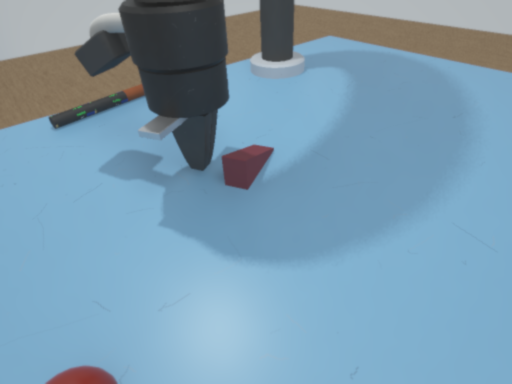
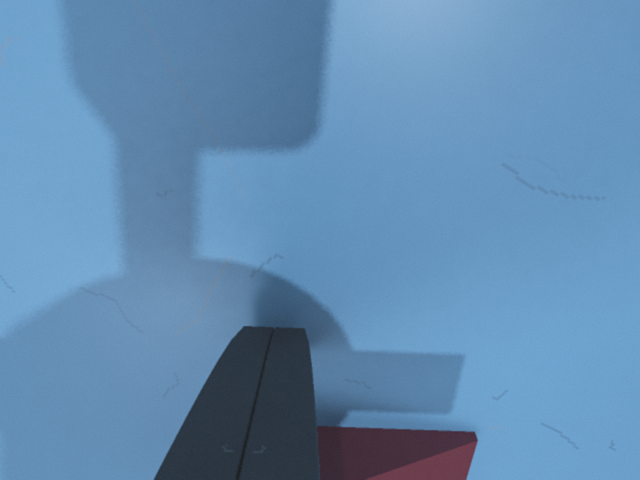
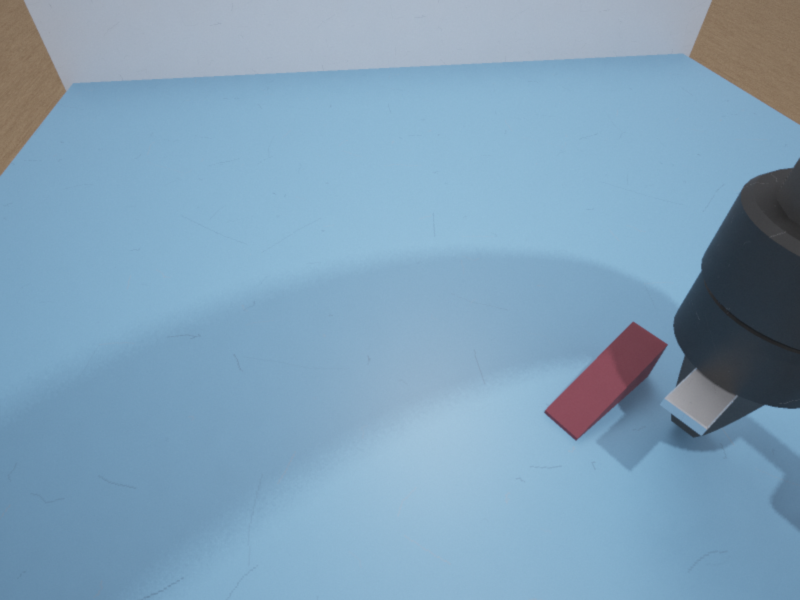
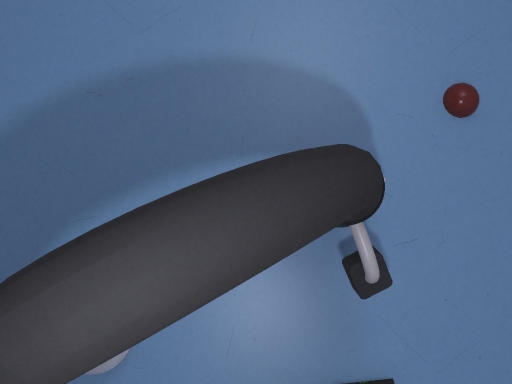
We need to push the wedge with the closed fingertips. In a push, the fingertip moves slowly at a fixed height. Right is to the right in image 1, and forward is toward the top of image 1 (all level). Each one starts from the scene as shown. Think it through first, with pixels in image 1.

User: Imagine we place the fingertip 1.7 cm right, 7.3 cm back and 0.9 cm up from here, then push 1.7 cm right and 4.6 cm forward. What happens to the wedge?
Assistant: Center of mass: (246, 162)
Path: (208, 208) to (234, 173)
Looking along the push, its line passes 0.3 cm left of the center of mass.
That leaves almost no lever to turn it.
Answer: It slides along with almost no turn.

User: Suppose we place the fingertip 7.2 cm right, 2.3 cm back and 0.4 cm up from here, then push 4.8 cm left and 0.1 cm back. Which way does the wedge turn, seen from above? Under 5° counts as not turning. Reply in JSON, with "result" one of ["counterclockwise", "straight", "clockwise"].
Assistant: Center of mass: (246, 162)
Path: (276, 174) to (222, 176)
Looking along the push, its line passes 1.8 cm left of the center of mass.
Pushing on the left turns it clockwise.
Answer: {"result": "clockwise"}

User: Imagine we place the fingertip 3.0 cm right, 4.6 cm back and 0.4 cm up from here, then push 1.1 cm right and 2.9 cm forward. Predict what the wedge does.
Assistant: Center of mass: (246, 162)
Path: (227, 191) to (241, 171)
The line of the push goes through the center of mass.
That leaves almost no lever to turn it.
Answer: It slides along with almost no turn.

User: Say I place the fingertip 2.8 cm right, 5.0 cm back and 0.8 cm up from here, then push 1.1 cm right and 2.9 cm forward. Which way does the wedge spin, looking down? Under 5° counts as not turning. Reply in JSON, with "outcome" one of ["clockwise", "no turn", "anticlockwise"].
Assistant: Center of mass: (246, 162)
Path: (224, 191) to (239, 171)
The line of the push goes through the center of mass.
That leaves almost no lever to turn it.
Answer: {"outcome": "no turn"}

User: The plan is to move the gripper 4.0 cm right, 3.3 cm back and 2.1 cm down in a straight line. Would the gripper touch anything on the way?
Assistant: Path of the gripper's tip: (200, 166) to (242, 203)
Height above the table: 0.4 cm to -1.7 cm
After 1.2 cm, a finger hits the table at (205, 172).
Answer: Yes

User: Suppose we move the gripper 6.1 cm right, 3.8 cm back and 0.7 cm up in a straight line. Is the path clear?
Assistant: Path of the gripper's tip: (200, 166) to (263, 182)
Height above the table: 0.4 cm to 1.1 cm
After 2.1 cm, a finger hits the wedge at (223, 155).
Answer: No.

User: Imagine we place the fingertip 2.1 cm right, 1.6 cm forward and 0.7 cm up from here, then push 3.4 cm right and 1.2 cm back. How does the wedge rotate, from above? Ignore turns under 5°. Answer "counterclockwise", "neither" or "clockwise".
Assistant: Center of mass: (246, 162)
Path: (223, 151) to (257, 156)
Looking along the push, its line passes 1.3 cm left of the center of mass.
Pushing on the left turns it clockwise.
Answer: clockwise

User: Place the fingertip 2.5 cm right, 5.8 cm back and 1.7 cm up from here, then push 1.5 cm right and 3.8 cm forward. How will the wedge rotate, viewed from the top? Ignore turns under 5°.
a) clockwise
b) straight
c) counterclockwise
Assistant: Center of mass: (246, 162)
Path: (218, 188) to (239, 161)
The line of the push goes through the center of mass.
That leaves almost no lever to turn it.
Answer: b
